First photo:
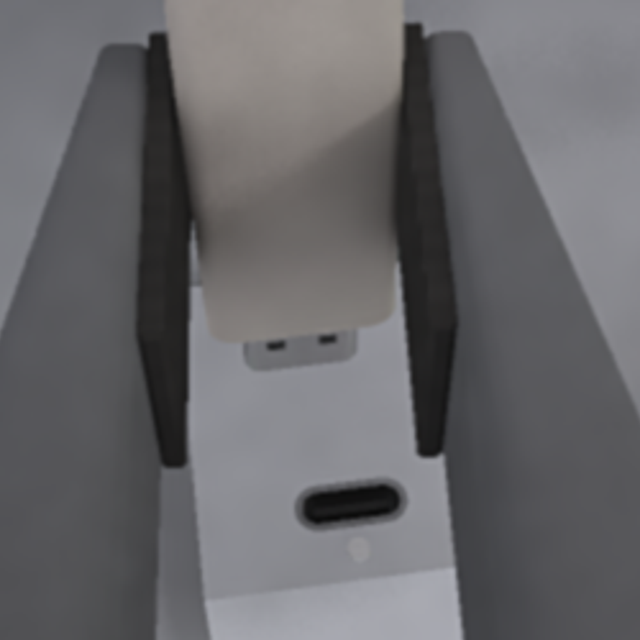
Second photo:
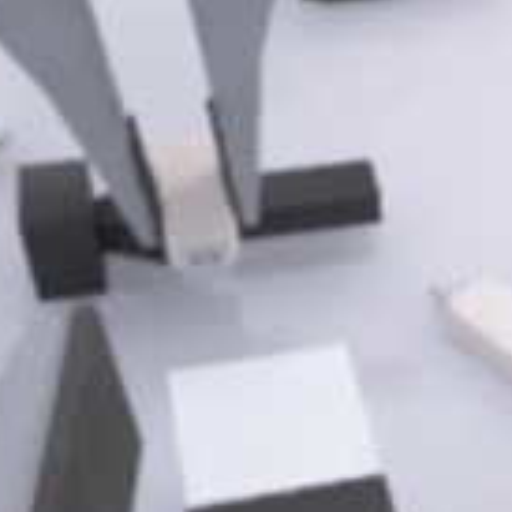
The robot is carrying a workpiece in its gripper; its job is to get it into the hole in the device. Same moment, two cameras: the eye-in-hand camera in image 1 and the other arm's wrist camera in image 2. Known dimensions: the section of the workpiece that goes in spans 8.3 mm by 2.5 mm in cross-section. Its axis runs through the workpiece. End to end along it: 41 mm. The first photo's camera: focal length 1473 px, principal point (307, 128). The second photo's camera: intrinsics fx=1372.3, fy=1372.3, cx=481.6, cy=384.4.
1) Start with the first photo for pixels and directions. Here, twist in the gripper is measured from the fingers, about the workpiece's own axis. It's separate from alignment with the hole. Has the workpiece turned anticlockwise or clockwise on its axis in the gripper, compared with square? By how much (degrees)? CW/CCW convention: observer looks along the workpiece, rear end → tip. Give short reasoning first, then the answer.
Across its tip, its midline runs from (245, 361) to (356, 347)
Square in the fingers, that would run from (244, 356) to (357, 351)
So it's rolled about 5° anticlockwise
So: anticlockwise, 5 degrees

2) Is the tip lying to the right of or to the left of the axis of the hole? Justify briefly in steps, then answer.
Tip at (301, 354), hole at (351, 504)
Gap along the axis ≈ 28.4 mm
Pushed straight in, it lands at (306, 521)
Its miss has a component of 44.3 px to the left
Scale that way ≈ 11.36 px/mm
Offset = 44.3 / 11.36 = 3.9 mm
So: left

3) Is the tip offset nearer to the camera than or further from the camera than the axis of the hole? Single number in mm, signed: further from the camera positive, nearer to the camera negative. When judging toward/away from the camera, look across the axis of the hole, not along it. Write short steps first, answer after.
The first photo: tip at (301, 354), hole at (351, 504)
The second photo: tip at (209, 276), hole at (255, 388)
Let g be the gap along the axis, d the offset away from the first photo's camera, and s the offset to the right in the first photo
s ≈ -3.9 mm
In the first photo it looks 10.5 mm out along the axis: 0.43 g + 0.9 d + 0.03 s = 10.5
In the second photo it looks 21.5 mm out along the axis: 0.73 g - 0.68 d + 0.05 s = 21.5
Solving: g = 28.2 mm, d = -1.7 mm
So: -1.7

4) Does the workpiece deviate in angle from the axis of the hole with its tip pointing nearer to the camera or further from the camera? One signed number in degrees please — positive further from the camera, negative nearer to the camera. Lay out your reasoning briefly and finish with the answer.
If it were straight, the workpiece would be seen about 31° from end-on
It's seen about 34° from end-on
Its rear end leans 34 - 31 = 3° further from the camera, so its tip points nearer to the camera
So: -3
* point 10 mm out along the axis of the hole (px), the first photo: (352, 451)
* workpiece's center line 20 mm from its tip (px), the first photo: (291, 176)
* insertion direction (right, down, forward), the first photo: [0.02, 0.64, 0.77]
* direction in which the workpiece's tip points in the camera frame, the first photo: [0.03, 0.67, 0.74]
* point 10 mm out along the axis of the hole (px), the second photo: (246, 347)
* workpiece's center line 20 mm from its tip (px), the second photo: (195, 210)
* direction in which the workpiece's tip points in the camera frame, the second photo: [0.26, 0.68, -0.69]
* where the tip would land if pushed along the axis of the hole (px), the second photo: (230, 387)
